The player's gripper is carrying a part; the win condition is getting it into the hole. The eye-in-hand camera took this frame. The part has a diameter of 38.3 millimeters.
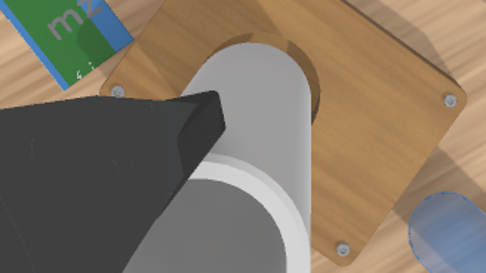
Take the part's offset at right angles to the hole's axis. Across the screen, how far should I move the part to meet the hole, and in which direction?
1.7 mm to the right
